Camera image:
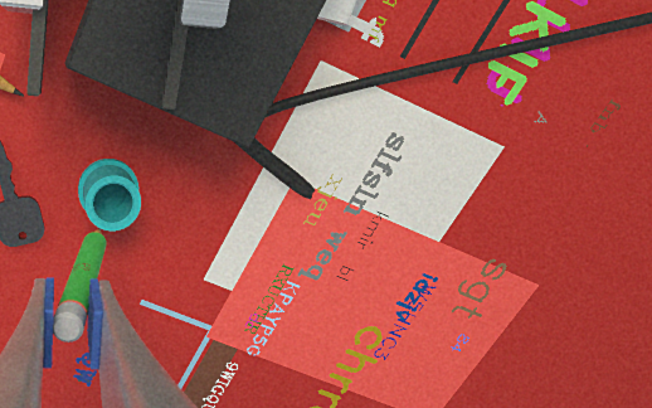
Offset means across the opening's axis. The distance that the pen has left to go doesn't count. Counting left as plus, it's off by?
8.3 mm
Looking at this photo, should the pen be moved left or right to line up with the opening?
It should be moved right.
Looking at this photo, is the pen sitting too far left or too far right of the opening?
It's sitting too far left.
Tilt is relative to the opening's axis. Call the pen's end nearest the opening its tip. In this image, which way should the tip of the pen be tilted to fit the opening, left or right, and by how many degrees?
Left, 8.7 degrees
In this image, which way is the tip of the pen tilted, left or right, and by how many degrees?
Right, 8.7 degrees
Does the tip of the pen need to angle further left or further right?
Further left
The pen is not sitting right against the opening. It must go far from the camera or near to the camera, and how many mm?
Near to the camera, by 4.3 mm.
